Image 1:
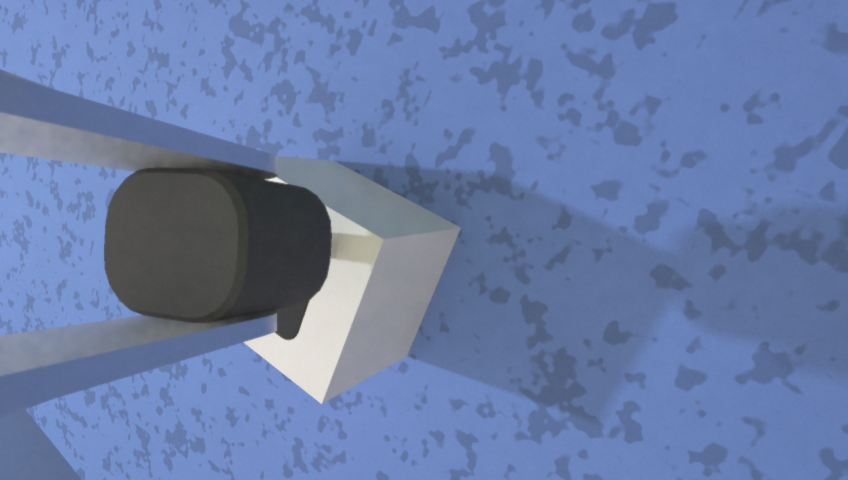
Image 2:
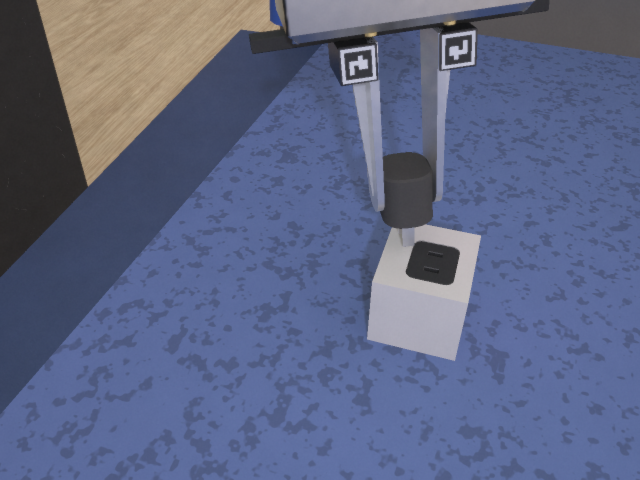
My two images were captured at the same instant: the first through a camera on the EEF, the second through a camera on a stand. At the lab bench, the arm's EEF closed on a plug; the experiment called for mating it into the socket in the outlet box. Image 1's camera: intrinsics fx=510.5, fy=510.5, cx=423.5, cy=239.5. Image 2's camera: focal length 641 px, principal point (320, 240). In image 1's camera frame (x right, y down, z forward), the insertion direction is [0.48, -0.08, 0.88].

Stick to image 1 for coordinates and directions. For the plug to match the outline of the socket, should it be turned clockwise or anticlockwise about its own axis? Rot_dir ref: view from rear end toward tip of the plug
clockwise
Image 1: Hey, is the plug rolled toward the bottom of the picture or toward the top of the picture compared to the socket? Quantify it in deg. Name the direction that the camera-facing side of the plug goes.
23° up
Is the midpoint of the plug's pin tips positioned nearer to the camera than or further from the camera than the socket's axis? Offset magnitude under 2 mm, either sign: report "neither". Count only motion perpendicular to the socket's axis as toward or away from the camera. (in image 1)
nearer
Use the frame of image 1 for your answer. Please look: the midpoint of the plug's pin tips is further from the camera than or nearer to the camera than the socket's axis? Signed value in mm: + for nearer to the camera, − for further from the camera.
19.5
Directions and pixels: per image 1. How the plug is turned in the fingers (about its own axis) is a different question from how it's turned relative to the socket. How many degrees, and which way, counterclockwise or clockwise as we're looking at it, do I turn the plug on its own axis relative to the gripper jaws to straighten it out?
4 degrees counterclockwise
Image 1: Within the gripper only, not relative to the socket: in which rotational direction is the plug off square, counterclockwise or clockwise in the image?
Clockwise
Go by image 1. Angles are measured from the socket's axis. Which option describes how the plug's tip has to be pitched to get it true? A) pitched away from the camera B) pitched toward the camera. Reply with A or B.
B
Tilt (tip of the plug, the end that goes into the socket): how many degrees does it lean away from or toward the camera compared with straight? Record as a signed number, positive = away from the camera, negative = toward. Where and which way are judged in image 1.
9°
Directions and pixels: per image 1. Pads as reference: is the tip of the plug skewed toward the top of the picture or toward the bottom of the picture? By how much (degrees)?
0°
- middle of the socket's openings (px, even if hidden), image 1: (266, 279)
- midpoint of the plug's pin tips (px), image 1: (313, 243)
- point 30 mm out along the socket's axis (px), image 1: (166, 299)
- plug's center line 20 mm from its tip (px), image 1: (261, 243)
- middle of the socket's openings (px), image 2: (433, 261)
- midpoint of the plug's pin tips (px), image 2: (406, 239)
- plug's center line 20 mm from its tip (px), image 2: (405, 208)
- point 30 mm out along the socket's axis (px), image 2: (440, 217)
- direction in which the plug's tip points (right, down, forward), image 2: [0.10, 0.83, 0.55]
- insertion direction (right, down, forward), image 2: [-0.01, 0.76, 0.65]
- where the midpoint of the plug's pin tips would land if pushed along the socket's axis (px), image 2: (406, 241)
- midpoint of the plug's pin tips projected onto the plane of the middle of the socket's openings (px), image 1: (316, 243)
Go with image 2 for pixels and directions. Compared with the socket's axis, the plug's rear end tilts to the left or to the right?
left
